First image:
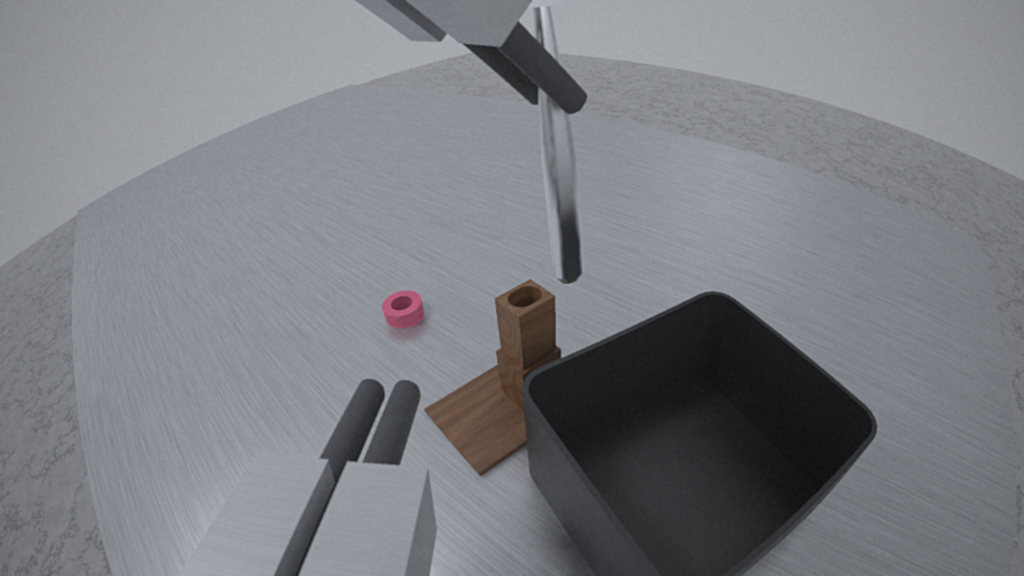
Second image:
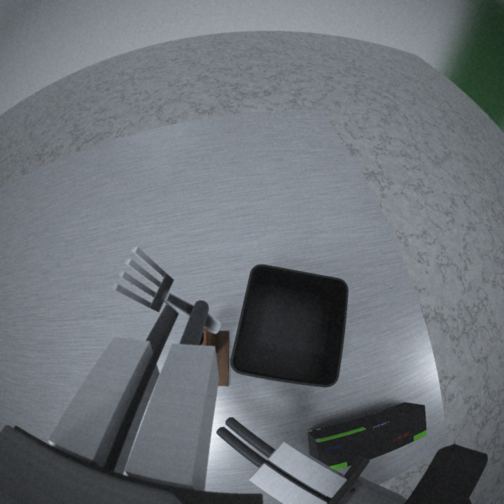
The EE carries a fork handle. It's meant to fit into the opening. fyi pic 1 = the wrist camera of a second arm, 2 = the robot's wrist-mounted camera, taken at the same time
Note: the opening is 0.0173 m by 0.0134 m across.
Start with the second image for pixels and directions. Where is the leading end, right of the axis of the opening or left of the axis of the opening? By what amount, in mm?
right, 21 mm
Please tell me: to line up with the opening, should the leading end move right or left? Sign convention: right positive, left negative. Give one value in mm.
-21
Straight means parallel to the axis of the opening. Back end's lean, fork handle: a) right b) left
b
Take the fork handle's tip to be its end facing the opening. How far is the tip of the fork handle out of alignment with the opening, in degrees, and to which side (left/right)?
6 degrees, right
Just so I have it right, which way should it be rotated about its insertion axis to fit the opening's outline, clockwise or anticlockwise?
Anticlockwise
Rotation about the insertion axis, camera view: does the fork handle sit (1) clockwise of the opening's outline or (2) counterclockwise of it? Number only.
1
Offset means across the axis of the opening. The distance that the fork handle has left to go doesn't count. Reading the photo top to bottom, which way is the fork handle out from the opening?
Toward the top
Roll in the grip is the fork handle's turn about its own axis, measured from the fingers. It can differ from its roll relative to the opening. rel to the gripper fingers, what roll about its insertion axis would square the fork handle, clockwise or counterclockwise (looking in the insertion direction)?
counterclockwise
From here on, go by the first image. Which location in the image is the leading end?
[569, 279]
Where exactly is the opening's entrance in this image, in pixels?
[524, 296]
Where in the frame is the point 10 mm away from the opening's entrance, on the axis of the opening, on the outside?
[523, 279]
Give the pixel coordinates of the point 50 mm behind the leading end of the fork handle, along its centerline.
[559, 169]
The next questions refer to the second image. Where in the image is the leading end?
[216, 327]
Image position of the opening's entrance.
[197, 337]
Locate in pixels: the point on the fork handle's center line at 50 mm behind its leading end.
[200, 317]
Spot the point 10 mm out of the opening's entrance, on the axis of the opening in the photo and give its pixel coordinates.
[194, 336]
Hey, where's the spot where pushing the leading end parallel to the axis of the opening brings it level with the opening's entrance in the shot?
[218, 329]
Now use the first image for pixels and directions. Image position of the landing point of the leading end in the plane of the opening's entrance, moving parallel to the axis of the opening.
[569, 309]
